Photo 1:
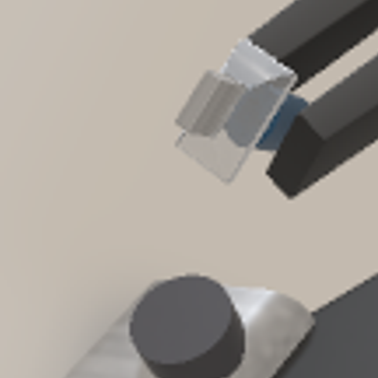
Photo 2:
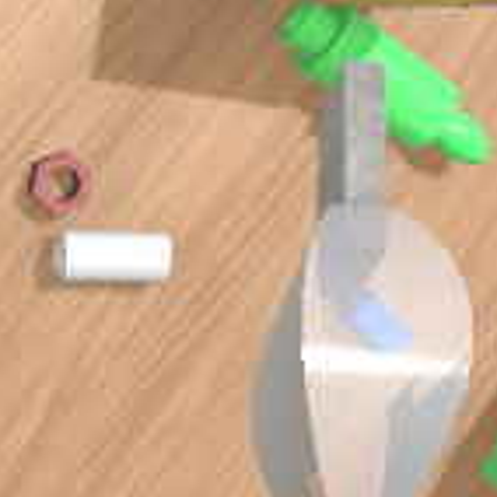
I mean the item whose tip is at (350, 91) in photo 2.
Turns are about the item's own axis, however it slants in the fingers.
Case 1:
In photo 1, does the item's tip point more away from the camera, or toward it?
toward
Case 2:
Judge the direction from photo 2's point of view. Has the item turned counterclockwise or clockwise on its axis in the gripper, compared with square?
clockwise
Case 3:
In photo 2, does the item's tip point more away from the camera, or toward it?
away
